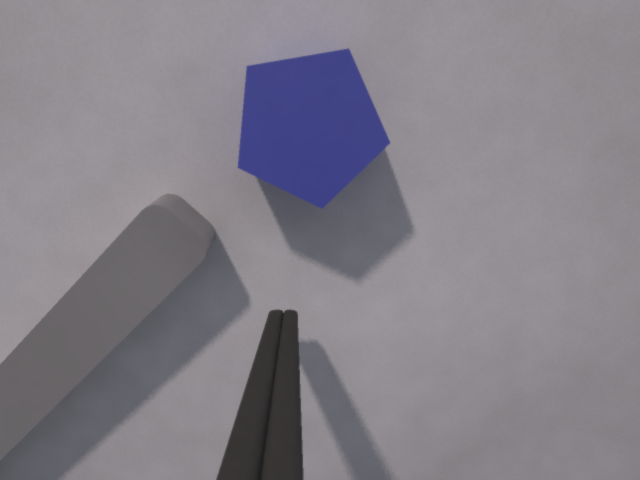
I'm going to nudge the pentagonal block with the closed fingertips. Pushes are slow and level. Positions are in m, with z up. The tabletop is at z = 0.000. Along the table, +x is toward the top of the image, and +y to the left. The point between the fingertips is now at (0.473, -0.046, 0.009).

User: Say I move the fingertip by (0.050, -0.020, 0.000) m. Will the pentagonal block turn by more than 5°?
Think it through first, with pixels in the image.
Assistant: The push goes from (283, 316) to (353, 150).
In the image, it goes mostly up.
The center of mass is at (309, 126).
The push's line passes right of the center of mass.
Pushing up, right of the center of mass, turns it counterclockwise.
Answer: Yes.

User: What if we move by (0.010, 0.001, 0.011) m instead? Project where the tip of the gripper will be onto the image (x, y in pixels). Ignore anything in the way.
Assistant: (276, 306)
